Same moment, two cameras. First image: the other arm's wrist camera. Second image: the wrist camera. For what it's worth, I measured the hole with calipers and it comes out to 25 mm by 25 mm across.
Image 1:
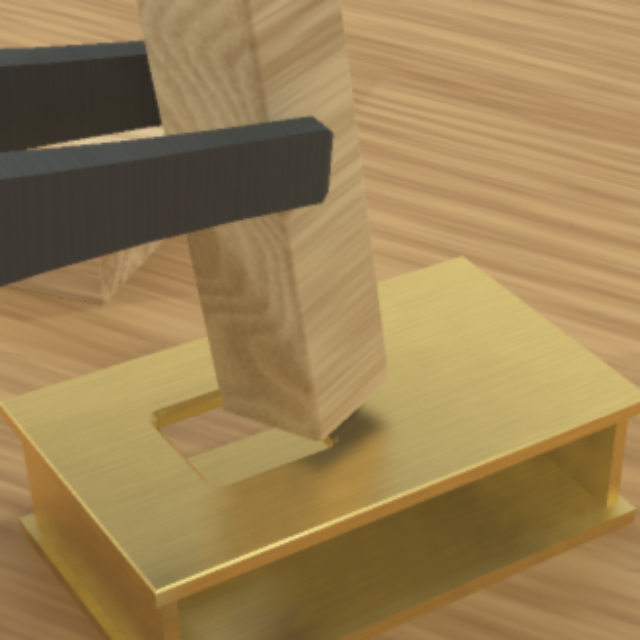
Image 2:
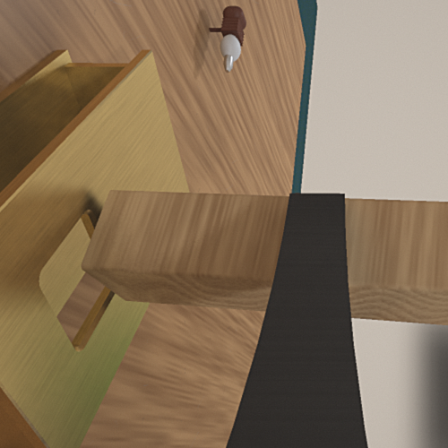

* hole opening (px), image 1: (243, 428)
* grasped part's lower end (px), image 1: (306, 392)
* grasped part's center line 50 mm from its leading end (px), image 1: (264, 145)
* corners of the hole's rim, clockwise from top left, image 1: (150, 415), (268, 375), (337, 440), (215, 485)
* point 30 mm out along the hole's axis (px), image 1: (234, 286)
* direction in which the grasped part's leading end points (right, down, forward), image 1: [0.05, 0.76, 0.64]
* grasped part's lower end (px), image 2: (119, 247)
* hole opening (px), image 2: (84, 279)
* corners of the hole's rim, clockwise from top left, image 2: (90, 210), (119, 280), (79, 351), (39, 278)
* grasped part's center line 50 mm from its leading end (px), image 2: (298, 257)
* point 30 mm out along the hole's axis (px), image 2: (201, 283)
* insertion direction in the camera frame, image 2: [-1.00, -0.03, 0.07]
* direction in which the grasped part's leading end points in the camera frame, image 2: [-0.98, -0.05, 0.18]
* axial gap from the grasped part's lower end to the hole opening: 3.3 mm
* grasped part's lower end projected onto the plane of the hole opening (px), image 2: (107, 246)
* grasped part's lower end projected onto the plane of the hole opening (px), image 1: (307, 407)
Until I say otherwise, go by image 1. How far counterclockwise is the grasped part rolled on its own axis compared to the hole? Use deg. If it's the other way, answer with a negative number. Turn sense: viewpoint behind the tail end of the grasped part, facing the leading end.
+23
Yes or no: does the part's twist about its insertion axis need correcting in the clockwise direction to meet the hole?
Yes
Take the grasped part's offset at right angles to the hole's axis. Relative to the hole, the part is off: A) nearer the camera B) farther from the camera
B
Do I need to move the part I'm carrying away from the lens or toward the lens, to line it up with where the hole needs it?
I need to move it toward the lens.
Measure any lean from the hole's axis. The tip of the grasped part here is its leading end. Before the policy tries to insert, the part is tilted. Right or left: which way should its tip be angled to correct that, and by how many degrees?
Left, 7 degrees
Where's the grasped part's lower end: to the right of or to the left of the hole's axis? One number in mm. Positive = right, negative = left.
+11.9
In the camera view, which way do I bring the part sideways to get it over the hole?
To the left
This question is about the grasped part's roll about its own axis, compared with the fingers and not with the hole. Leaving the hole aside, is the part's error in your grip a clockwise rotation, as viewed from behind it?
No
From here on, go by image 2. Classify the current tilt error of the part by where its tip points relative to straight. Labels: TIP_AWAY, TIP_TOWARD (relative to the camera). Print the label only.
TIP_AWAY
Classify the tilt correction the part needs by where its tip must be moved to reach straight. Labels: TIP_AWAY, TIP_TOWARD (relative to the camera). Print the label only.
TIP_TOWARD
